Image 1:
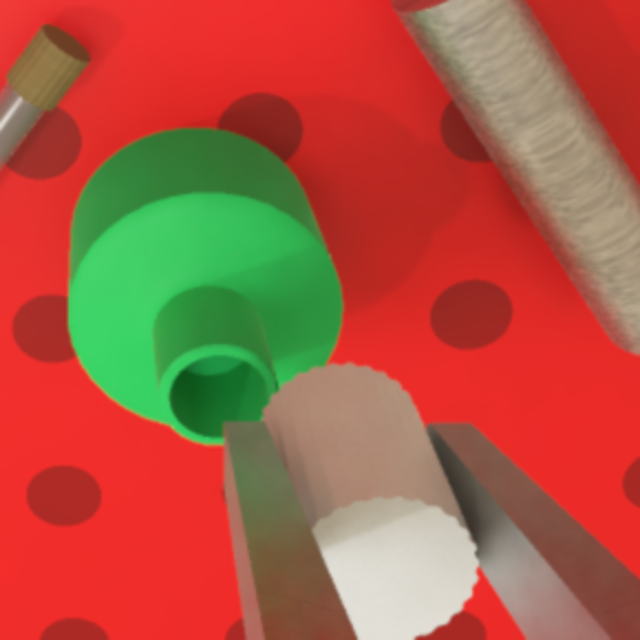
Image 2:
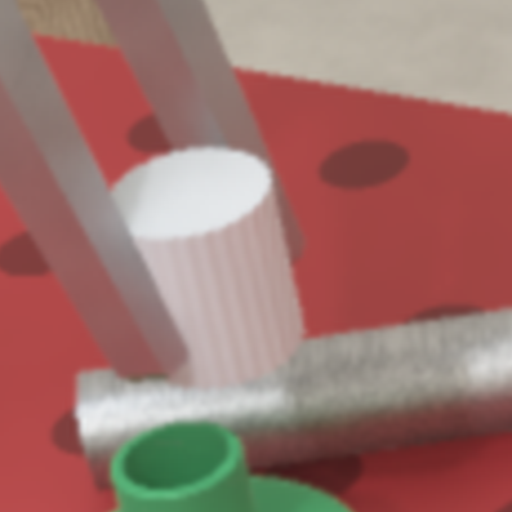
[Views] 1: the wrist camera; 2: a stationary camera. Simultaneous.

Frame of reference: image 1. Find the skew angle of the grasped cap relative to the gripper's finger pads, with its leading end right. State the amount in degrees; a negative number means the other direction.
0
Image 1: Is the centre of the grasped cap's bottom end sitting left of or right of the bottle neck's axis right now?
Right
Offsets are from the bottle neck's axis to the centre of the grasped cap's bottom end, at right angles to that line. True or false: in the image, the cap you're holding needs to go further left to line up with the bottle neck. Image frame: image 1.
True
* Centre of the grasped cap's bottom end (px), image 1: (338, 430)
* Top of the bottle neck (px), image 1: (218, 397)
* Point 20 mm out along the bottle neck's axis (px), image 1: (234, 490)
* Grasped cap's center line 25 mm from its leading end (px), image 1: (381, 564)
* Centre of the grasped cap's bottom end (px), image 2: (223, 342)
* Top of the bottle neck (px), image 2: (175, 457)
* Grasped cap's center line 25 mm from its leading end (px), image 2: (189, 199)
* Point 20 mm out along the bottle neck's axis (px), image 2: (147, 344)
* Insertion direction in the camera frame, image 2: [0.14, 0.74, 0.66]
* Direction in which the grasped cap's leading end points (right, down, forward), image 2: [0.14, 0.74, 0.66]
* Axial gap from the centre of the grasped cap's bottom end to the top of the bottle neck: 9.0 mm
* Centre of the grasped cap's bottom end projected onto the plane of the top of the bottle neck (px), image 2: (235, 392)
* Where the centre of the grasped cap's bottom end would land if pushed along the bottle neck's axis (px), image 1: (325, 390)
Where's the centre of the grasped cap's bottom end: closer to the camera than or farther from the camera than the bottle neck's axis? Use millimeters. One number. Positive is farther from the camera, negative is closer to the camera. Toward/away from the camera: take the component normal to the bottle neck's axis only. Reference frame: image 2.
+13.5
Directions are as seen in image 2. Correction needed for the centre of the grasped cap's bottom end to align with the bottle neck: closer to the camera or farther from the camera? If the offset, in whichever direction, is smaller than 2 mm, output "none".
Closer
